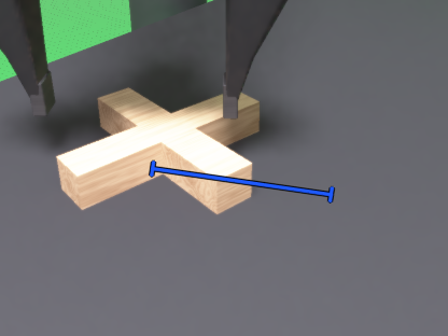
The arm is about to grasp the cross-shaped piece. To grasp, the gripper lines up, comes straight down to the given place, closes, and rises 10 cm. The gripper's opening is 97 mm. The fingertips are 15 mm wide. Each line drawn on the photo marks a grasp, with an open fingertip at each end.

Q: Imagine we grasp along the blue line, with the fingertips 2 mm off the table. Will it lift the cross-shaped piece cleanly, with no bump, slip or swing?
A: No.
